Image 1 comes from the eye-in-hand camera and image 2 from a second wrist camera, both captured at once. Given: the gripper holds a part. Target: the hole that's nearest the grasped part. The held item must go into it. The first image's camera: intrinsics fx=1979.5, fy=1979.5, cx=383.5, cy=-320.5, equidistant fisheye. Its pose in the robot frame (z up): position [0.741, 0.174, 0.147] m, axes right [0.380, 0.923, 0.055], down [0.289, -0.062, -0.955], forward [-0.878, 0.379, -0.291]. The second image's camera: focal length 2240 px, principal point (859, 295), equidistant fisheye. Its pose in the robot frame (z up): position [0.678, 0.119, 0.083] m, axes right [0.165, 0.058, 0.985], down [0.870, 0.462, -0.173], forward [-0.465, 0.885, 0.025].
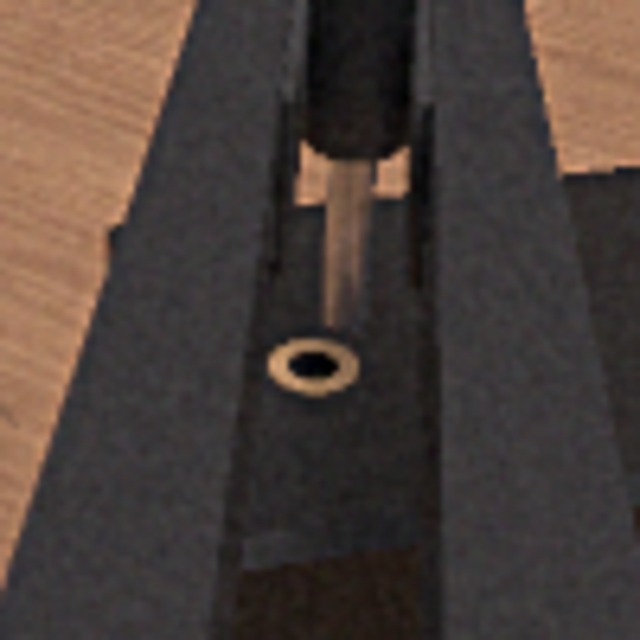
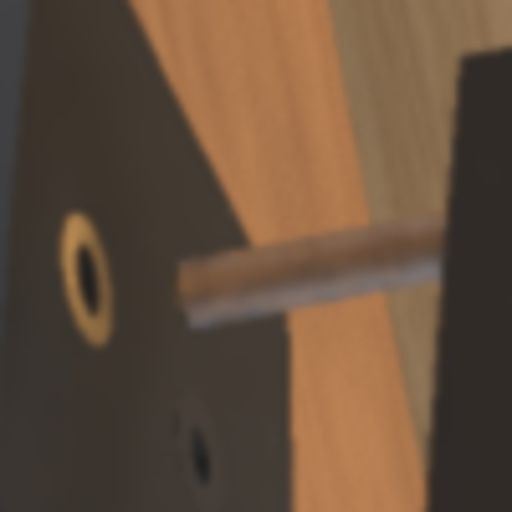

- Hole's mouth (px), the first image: (313, 366)
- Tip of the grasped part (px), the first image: (343, 322)
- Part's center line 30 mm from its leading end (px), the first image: (362, 6)
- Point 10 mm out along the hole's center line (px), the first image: (318, 272)
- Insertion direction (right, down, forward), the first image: [-0.06, 0.96, 0.29]
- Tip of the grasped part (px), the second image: (179, 297)
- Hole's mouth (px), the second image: (87, 279)
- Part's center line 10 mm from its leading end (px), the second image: (343, 264)
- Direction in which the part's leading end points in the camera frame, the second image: [-0.98, 0.19, -0.05]
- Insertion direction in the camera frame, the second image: [-0.98, 0.17, -0.03]
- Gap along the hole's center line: 5.0 mm
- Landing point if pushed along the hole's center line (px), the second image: (99, 312)
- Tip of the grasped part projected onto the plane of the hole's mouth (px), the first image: (340, 368)

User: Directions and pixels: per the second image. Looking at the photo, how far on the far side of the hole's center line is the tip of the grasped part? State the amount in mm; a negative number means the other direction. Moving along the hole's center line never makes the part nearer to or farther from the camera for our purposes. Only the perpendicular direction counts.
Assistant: 1.2

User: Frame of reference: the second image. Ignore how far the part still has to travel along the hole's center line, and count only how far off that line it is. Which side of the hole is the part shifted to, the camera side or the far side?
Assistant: The far side, 1.2 mm.

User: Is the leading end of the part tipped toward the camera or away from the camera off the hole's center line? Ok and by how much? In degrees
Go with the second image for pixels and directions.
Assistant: Toward, 2°
